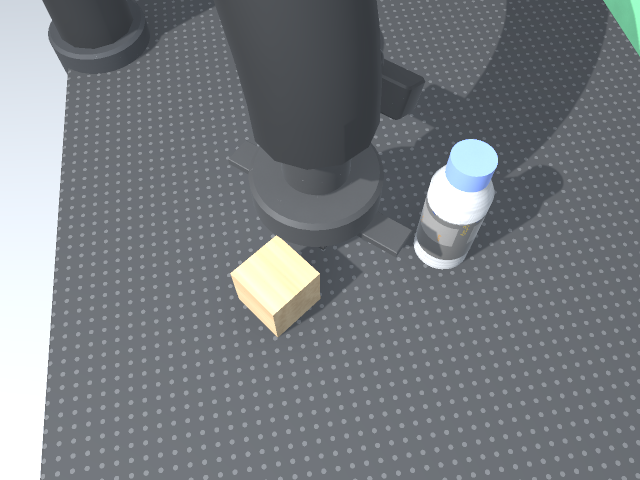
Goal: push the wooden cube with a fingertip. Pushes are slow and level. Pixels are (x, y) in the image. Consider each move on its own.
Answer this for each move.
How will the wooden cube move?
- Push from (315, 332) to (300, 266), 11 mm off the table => It slides, and turns counterclockwise by about 50° (seen from above).
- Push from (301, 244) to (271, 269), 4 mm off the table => It slides, and turns counterclockwise by about 25° (seen from above).
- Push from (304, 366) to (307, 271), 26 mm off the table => It slides, and turns counterclockwise by about 35° (seen from above).
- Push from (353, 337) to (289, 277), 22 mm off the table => It slides, and turns counterclockwise by about 30° (seen from above).
